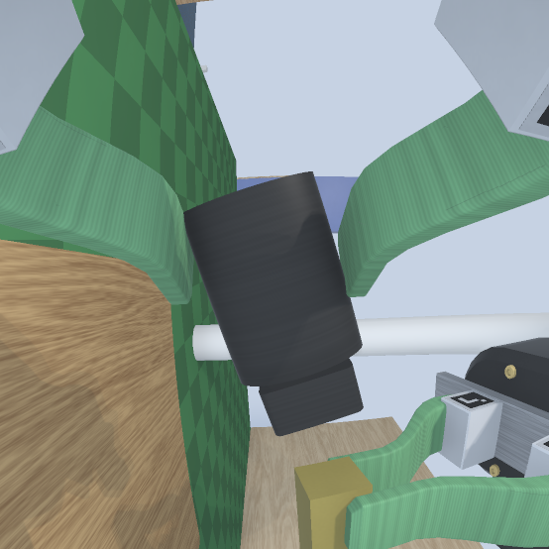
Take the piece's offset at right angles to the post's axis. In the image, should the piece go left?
No
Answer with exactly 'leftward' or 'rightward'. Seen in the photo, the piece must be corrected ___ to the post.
rightward
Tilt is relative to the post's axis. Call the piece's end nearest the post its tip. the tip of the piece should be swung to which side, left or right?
left
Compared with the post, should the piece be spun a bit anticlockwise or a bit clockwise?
anticlockwise
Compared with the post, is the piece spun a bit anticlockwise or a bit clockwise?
clockwise
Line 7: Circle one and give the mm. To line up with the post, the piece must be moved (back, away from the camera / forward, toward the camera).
Forward, toward the camera, 9.4 mm
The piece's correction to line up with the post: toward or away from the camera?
Toward
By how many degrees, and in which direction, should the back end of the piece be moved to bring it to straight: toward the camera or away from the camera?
9°, away from the camera
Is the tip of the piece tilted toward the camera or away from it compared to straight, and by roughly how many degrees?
Away from the camera, 9°
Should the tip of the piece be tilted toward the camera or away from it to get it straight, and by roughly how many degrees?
Toward the camera, 9°
